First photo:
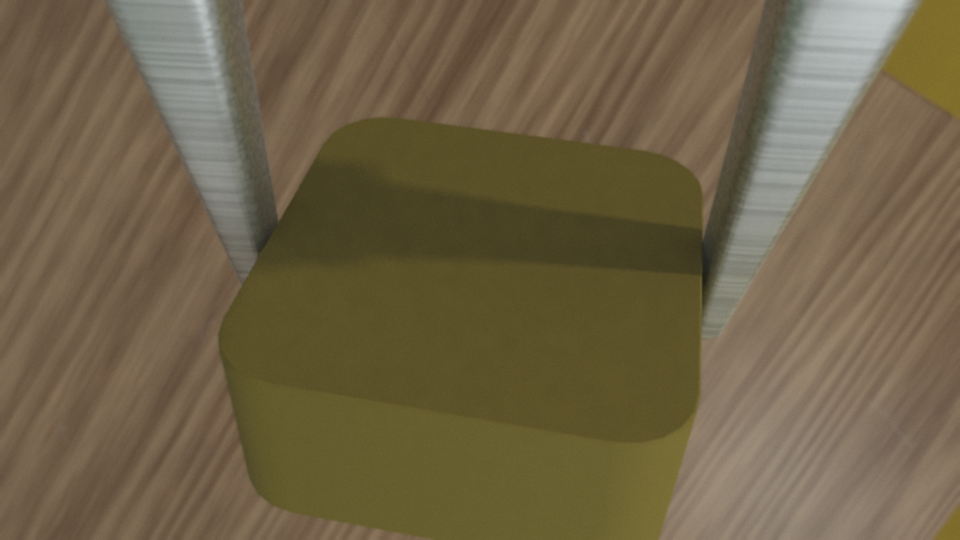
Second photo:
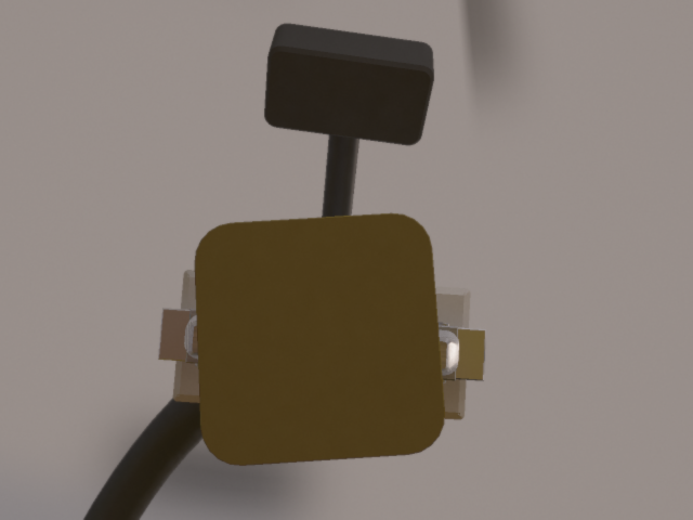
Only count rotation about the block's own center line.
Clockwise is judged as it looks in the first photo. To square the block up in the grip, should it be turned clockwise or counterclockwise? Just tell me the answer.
counterclockwise
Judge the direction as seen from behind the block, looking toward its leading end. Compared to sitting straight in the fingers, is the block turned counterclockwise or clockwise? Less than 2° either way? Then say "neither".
clockwise
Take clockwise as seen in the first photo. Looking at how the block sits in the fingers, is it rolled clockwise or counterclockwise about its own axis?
clockwise
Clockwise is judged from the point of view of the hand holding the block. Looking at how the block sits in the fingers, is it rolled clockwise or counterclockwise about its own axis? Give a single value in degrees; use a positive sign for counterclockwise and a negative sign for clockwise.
-7
